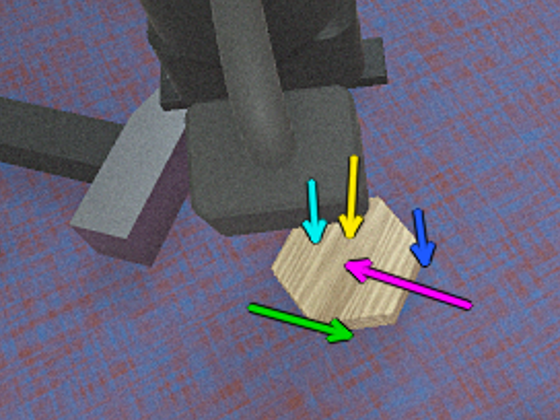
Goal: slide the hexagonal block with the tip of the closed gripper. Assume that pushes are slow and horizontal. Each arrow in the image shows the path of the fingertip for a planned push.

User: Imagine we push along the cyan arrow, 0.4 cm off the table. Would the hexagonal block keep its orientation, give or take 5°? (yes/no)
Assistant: no
